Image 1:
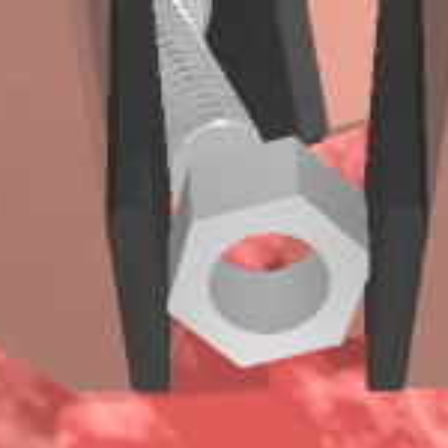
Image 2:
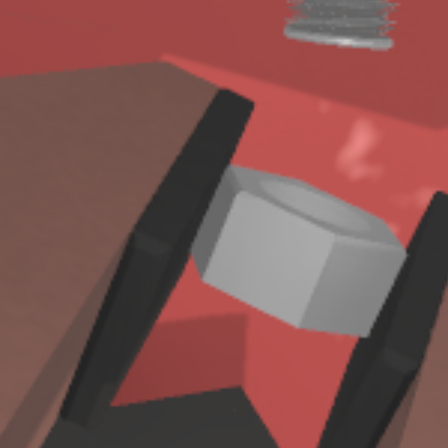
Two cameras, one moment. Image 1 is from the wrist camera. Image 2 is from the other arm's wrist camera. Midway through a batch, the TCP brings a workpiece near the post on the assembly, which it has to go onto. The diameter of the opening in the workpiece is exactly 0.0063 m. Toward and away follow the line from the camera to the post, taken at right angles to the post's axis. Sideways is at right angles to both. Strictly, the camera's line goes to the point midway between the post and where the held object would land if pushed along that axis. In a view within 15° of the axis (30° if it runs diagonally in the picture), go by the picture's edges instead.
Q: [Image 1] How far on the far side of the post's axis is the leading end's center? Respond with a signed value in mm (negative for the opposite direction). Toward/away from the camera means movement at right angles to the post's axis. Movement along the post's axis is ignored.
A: -1.9

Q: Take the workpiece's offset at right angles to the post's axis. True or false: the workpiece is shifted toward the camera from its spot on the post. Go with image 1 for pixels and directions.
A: True

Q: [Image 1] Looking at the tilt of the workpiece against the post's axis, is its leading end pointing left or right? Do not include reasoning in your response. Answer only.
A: right

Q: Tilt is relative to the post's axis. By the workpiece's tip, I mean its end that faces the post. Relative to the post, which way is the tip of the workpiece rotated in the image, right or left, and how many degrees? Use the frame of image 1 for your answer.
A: Right, 15 degrees

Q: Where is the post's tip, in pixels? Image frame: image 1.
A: (219,169)

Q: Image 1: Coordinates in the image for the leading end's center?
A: (264,222)

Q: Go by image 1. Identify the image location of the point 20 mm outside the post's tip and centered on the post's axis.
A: (342,389)

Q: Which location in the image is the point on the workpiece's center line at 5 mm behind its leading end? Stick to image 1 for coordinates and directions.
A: (269,283)

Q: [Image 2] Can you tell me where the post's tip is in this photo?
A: (338,41)

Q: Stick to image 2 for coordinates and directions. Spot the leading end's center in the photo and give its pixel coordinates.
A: (315,205)

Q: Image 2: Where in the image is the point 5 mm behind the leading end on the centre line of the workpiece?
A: (280,291)

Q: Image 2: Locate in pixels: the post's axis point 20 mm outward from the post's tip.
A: (298,409)

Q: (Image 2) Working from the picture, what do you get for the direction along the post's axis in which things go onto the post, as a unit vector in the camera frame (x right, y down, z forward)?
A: [0.12, -0.96, -0.25]

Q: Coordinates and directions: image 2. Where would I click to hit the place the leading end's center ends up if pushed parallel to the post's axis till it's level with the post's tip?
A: (333,44)

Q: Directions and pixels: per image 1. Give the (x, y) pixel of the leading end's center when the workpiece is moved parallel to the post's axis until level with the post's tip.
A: (215,137)
